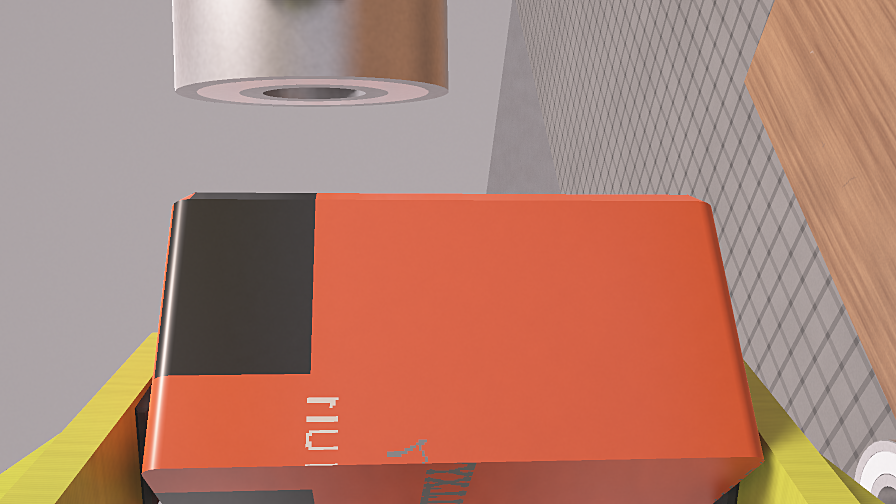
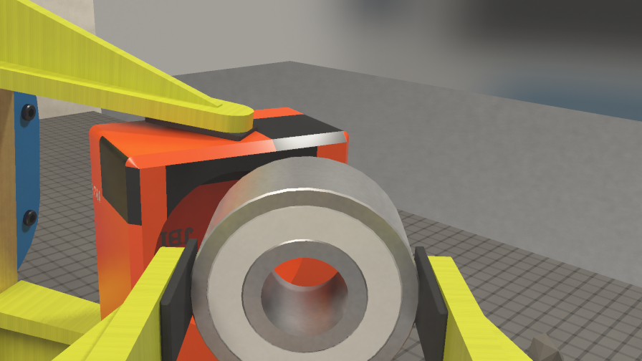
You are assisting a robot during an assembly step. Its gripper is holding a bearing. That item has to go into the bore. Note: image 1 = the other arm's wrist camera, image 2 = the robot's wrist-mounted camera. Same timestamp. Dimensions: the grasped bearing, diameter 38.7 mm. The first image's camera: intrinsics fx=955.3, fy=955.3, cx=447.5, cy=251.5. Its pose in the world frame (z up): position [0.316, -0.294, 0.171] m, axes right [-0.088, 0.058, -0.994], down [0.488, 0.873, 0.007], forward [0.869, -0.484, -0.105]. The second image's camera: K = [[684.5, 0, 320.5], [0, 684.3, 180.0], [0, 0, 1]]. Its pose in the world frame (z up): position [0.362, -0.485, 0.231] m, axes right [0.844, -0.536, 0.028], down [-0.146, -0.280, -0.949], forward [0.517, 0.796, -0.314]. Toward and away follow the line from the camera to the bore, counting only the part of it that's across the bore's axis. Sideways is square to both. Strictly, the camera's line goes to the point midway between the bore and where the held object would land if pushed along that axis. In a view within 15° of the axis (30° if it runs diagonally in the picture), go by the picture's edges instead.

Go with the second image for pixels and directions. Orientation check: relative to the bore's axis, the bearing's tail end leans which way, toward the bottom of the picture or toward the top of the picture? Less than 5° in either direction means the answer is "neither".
down
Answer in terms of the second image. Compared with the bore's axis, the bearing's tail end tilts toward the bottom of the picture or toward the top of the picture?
down
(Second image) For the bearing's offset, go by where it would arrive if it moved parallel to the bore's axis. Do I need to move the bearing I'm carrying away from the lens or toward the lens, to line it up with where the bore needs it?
I need to move it away from the lens.
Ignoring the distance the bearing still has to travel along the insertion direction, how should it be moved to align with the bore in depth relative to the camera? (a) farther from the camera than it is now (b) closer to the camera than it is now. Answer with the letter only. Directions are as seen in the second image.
a
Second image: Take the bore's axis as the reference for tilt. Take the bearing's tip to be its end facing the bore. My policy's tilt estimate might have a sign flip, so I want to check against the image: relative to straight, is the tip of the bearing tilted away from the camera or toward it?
The tip is tilted away from the camera.
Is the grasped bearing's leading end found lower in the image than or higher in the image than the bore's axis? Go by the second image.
higher
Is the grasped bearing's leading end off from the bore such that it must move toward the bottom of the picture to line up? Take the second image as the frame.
yes
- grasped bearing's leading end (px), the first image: (314, 93)
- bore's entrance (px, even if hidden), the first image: (406, 285)
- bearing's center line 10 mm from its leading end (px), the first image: (312, 23)
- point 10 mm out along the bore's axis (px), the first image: (405, 219)
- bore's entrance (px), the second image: (234, 251)
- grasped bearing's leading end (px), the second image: (306, 252)
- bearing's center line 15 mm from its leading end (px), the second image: (305, 287)
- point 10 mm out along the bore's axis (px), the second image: (254, 268)
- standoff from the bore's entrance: 31.2 mm
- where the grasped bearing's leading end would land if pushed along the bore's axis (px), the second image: (236, 201)
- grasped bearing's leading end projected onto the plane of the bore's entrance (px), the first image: (308, 286)
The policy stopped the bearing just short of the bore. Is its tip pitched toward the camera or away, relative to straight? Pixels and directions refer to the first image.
Its tip is pitched away from the camera.
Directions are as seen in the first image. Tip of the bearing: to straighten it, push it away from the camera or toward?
Toward
